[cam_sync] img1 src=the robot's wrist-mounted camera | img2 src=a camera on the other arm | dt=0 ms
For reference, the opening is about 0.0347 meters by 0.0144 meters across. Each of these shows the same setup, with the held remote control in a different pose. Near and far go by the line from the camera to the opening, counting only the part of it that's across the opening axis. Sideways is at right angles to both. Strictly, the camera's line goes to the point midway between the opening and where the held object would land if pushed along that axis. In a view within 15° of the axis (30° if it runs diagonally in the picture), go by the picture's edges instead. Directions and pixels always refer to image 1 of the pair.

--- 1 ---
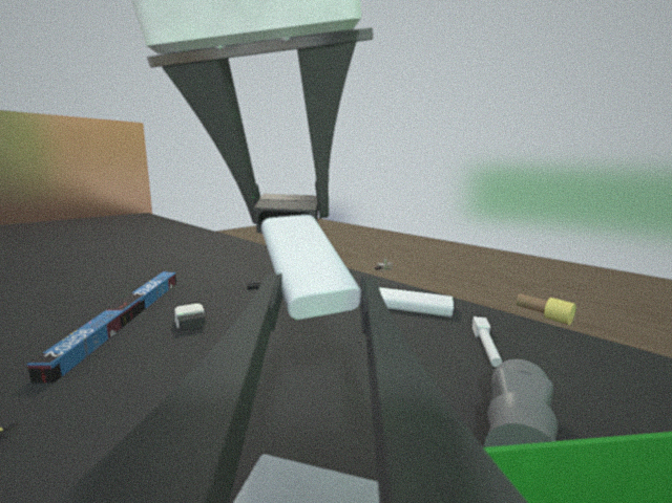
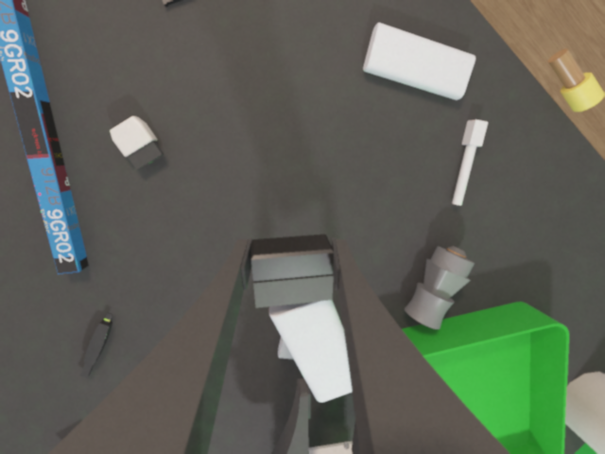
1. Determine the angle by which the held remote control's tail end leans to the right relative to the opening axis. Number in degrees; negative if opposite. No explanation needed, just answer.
18

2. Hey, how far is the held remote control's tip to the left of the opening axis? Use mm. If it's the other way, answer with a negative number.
-2.7

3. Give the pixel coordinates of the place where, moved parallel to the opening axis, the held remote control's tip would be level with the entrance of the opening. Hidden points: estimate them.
[290, 222]

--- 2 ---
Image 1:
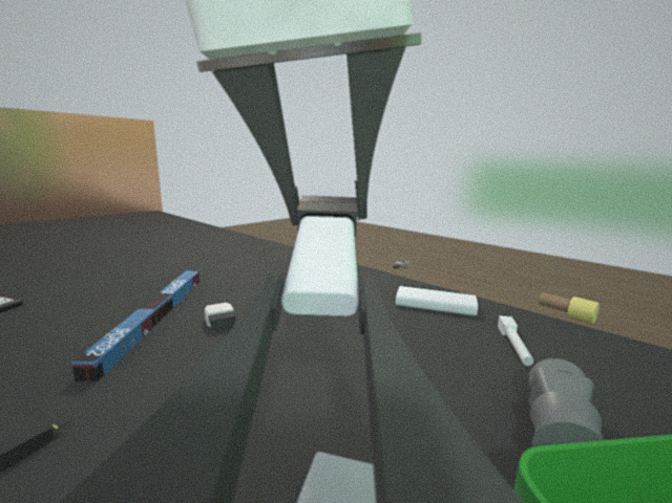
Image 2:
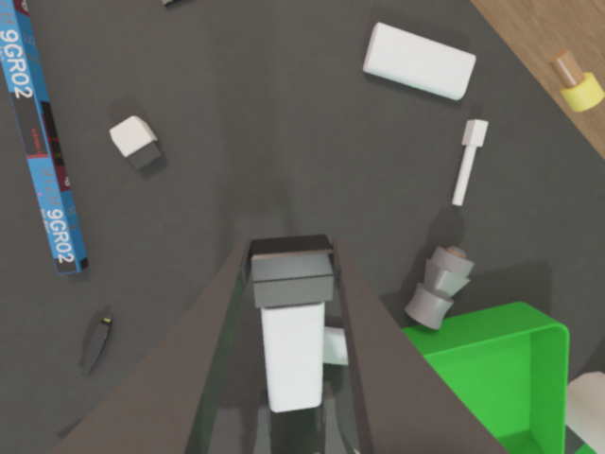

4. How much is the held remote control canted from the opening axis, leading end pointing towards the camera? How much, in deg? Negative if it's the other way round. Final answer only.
0

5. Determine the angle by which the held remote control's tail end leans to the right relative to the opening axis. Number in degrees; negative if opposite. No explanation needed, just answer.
0

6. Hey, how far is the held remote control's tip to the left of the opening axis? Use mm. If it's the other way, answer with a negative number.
0.0

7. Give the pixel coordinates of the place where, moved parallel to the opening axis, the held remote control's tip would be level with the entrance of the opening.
[327, 223]
